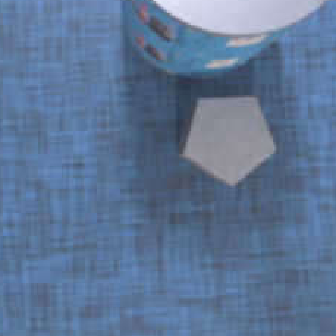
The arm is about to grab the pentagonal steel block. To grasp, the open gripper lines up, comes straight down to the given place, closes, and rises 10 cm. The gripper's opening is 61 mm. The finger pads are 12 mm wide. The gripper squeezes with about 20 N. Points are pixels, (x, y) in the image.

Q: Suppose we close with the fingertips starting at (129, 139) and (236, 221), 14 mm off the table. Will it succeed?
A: No.
